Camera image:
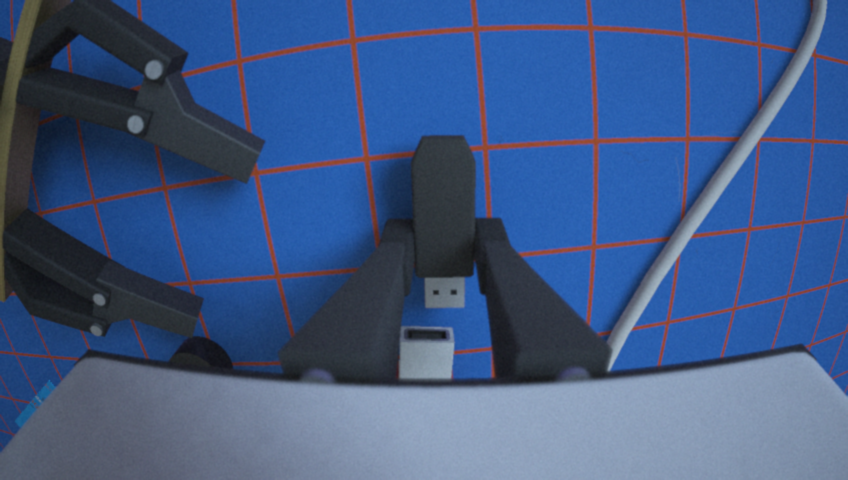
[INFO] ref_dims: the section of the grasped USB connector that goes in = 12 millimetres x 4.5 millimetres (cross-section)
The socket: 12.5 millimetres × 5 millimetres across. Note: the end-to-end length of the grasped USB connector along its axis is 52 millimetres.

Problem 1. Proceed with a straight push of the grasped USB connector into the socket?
No. Tilt the grasped USB connector's tail end 3.7° right and 4.3° farther from the camera, pivoting on its tip. Turn it 3.0° counterclockwise, as seen from its tail end. Move the grasped USB connector 5.1 mm left and 0.9 mm closer to the camera. Then slide it straight in.
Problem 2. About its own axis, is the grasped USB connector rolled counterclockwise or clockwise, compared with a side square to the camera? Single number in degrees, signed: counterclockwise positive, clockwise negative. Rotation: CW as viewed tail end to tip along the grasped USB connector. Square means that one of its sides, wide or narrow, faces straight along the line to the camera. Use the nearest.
0.0
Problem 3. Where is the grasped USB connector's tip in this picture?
[444, 304]
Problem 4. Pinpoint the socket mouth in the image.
[426, 334]
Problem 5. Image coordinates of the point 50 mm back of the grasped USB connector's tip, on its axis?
[442, 143]
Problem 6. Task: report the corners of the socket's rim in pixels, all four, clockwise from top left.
[407, 329], [446, 330], [446, 339], [407, 338]
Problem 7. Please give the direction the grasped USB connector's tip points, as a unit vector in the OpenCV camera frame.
[0.03, 0.91, 0.41]
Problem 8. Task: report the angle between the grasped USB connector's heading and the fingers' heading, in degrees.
89.7°
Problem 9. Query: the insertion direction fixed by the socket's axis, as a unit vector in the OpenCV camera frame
[-0.04, 0.94, 0.34]
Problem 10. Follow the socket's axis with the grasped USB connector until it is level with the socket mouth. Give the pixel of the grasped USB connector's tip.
[442, 334]
